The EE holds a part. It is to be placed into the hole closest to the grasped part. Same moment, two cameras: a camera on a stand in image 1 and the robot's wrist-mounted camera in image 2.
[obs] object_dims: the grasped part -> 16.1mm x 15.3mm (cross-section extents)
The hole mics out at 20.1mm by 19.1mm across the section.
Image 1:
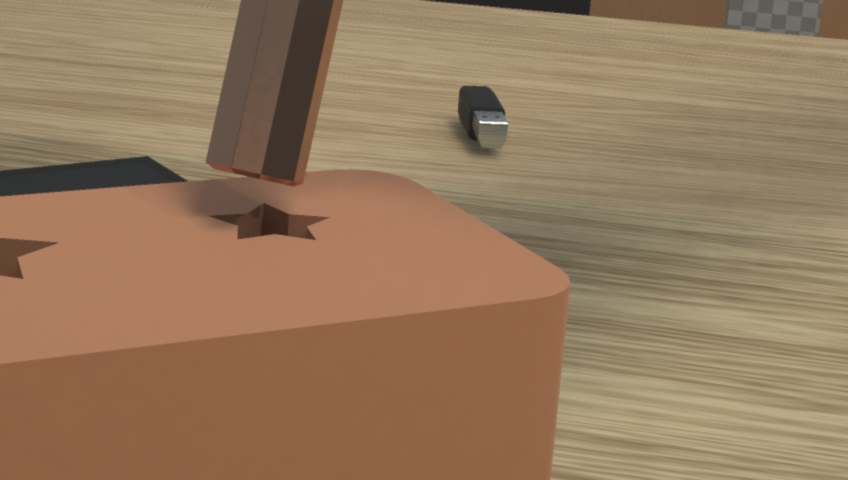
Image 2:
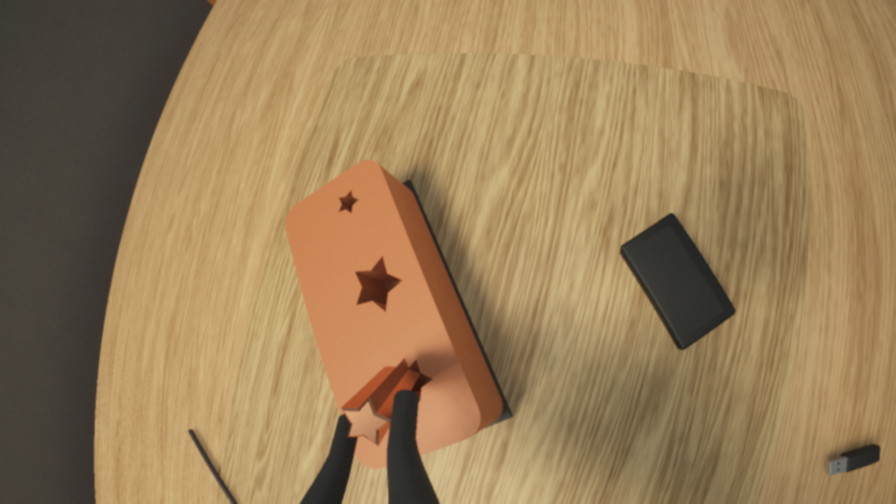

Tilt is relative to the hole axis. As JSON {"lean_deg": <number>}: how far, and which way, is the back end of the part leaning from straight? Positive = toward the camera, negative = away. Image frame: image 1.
{"lean_deg": -17}

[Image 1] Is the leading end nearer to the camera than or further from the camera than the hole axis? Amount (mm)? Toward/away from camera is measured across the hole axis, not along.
1.3 mm nearer

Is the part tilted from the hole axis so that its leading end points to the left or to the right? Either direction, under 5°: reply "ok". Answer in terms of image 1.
left

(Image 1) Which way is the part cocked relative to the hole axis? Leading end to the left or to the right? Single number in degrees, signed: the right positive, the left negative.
-10
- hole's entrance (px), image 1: [271, 222]
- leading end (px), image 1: [255, 178]
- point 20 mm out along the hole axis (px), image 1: [277, 101]
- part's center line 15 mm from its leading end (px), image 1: [276, 85]
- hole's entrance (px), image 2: [411, 380]
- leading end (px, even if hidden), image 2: [401, 375]
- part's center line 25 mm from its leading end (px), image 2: [391, 389]
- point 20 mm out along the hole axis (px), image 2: [391, 383]
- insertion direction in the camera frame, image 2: [0.34, 0.23, 0.91]
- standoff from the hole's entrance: 7.7 mm
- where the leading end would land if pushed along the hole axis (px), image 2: [409, 374]
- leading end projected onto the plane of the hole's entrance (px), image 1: [253, 224]

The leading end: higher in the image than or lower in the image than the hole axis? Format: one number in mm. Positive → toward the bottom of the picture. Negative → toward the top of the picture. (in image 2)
-3.0

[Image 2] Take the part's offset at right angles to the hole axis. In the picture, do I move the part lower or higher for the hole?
Move it lower in the picture.
